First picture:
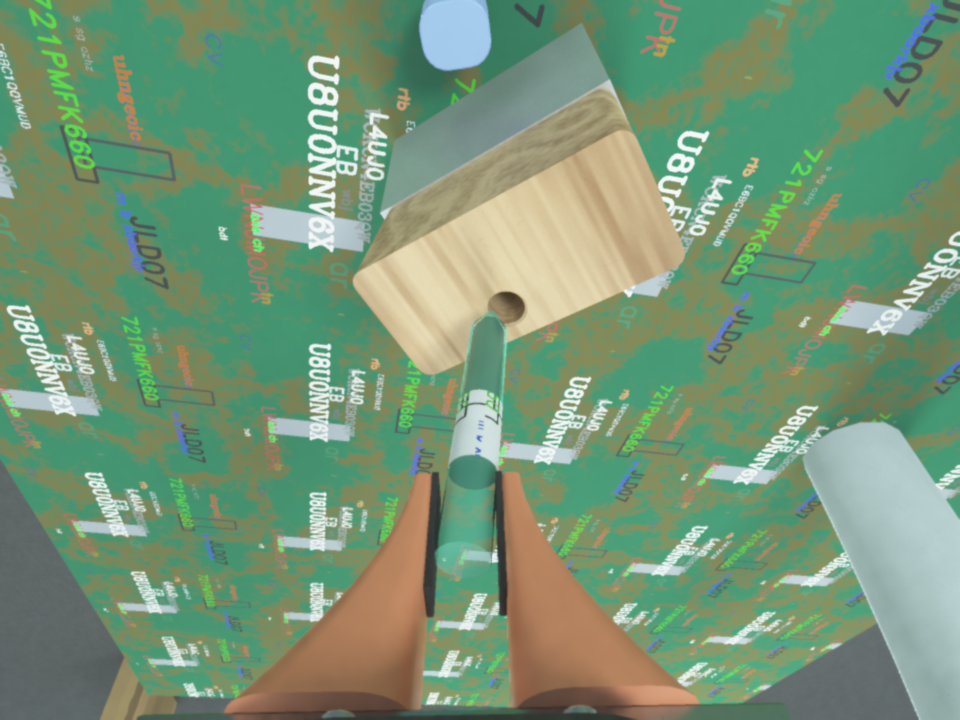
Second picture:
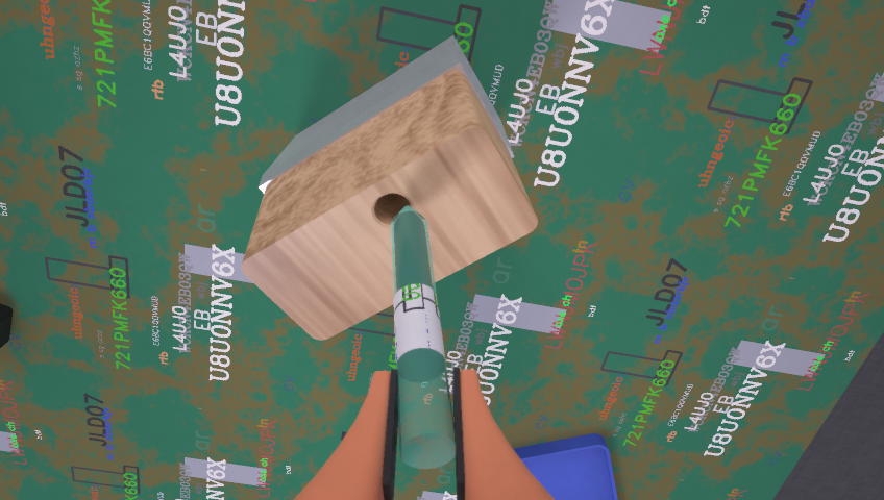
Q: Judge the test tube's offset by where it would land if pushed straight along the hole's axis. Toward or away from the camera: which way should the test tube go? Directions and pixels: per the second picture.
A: Away from the camera
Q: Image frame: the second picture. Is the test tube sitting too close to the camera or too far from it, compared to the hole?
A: Too close
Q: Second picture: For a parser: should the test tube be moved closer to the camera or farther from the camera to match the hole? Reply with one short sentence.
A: It should be moved farther from the camera.
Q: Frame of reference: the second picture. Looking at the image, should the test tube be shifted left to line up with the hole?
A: Yes
